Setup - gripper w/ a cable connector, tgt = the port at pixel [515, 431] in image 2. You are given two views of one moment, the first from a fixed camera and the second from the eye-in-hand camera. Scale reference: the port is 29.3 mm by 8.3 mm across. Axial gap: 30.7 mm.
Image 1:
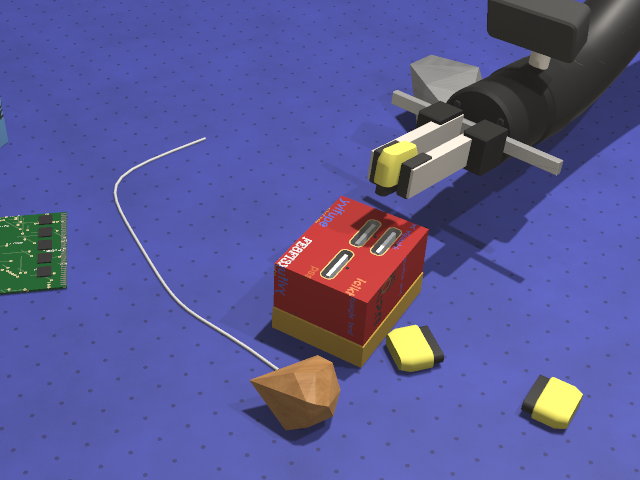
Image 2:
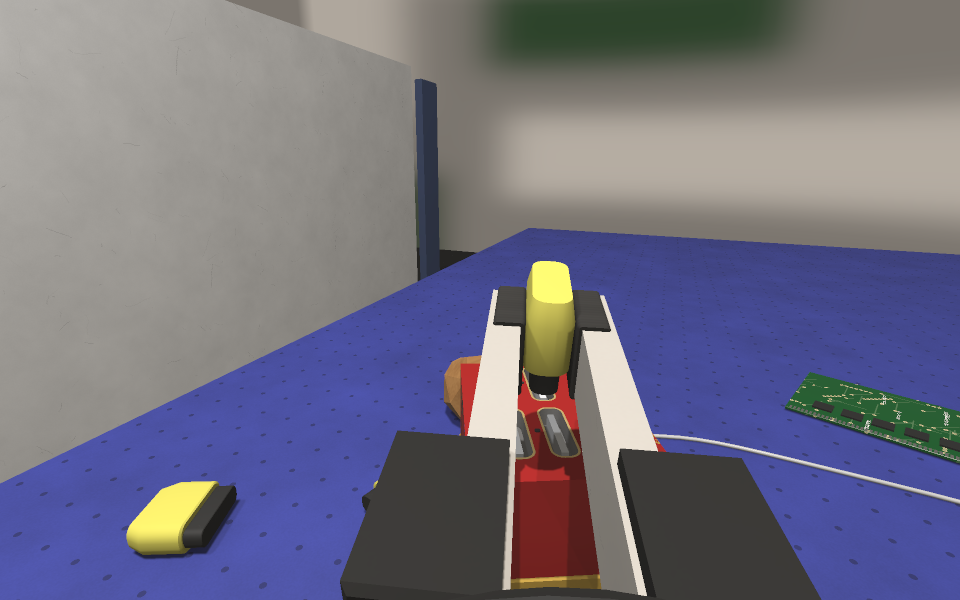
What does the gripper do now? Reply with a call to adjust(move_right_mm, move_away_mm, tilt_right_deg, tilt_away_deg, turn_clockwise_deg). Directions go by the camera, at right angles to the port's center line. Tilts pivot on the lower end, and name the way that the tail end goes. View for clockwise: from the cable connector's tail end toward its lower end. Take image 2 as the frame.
adjust(-7.8, 11.2, -2, 11, -9)
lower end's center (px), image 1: [391, 188]
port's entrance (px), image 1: [386, 241]
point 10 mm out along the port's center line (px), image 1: [387, 228]
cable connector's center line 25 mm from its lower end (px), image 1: [399, 152]
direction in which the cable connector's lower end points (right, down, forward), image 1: [-0.14, 0.86, 0.49]
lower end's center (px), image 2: [542, 364]
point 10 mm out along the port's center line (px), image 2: [515, 405]
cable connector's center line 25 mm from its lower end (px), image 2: [550, 289]
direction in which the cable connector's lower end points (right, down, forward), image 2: [-0.02, 0.88, 0.47]
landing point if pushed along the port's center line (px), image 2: [538, 452]
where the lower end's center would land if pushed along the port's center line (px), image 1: [387, 227]
